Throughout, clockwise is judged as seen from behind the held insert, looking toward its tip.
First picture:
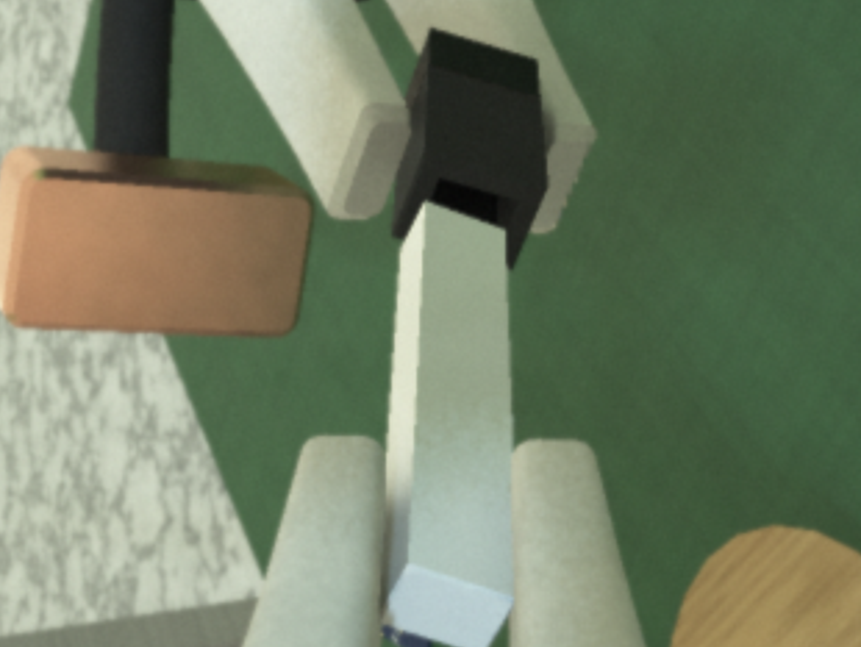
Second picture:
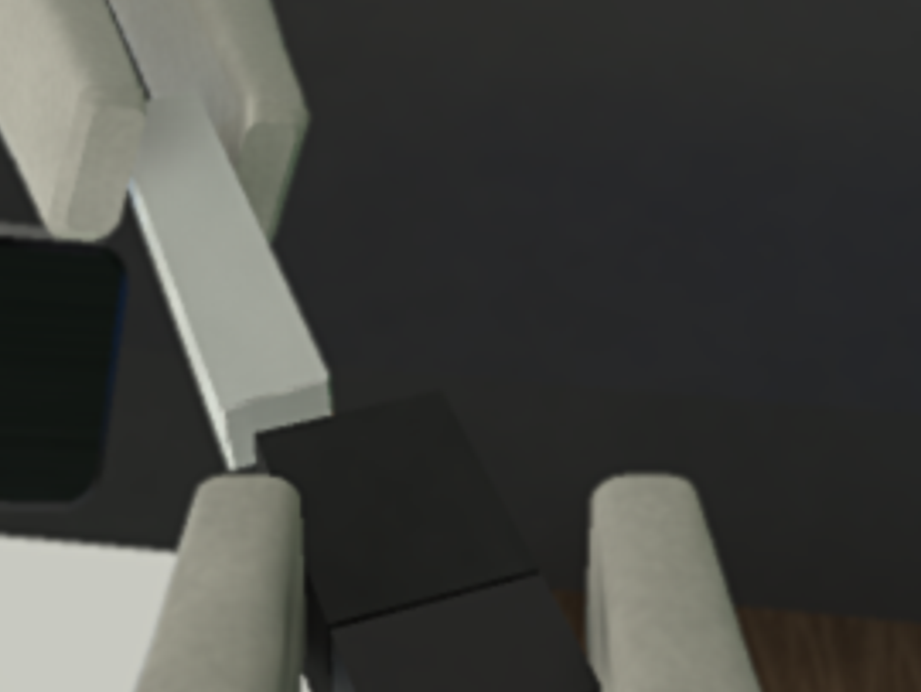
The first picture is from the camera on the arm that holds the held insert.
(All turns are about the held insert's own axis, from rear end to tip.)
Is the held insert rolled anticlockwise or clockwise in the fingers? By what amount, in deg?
Clockwise, 22.3°

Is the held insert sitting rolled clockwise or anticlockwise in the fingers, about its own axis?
Clockwise
